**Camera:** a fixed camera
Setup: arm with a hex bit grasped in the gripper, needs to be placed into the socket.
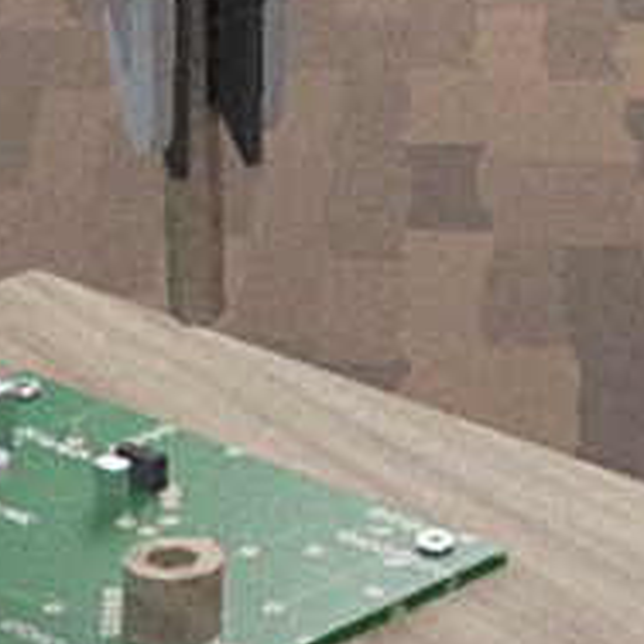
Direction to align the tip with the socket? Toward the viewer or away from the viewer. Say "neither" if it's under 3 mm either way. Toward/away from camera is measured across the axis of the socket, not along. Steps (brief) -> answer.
Tip at (196, 313), socket at (172, 557)
Gap along the axis ≈ 27.5 mm
Pushed straight in, it lands at (194, 567)
Its miss has a component of 10.1 px toward the viewer
Scale that way ≈ 4.13 px/mm
Offset = 10.1 / 4.13 = 2.4 mm
=> neither
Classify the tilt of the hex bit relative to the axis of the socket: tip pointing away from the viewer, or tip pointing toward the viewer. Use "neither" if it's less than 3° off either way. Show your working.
If it were straight, the hex bit would be seen about 69° from end-on
It's seen about 54° from end-on
Its rear end leans 69 - 54 = 15° toward the viewer, so its tip points away from the viewer
=> away
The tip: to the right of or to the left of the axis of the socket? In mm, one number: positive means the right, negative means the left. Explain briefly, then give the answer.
Tip at (196, 313), socket at (172, 557)
Gap along the axis ≈ 27.5 mm
Pushed straight in, it lands at (194, 567)
Its miss has a component of 21.9 px to the right
Scale that way ≈ 9.95 px/mm
Offset = 21.9 / 9.95 = 2.2 mm
=> 2.2
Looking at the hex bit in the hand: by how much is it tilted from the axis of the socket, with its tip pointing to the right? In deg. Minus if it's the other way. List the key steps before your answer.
Tip at (196, 313)
20 mm back along its center line: (192, 148)
If it were straight, that would be at (198, 124)
The difference has a component of 6.1 px to the left
At about 10.29 px/mm, that's 6.1 / 10.29 = 0.6 mm
Its rear end leans asin(0.6 / 20) = 2° that way, so its tip points to the right
=> 2
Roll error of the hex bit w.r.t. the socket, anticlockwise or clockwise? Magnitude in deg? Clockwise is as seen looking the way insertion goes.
Can't tell exactly from this view: somewhere between 26° clockwise and 2° anticlockwise. A closer look or another angle would help.
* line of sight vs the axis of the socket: 66°
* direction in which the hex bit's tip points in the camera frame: [-0.06, 0.87, 0.49]
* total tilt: 15°
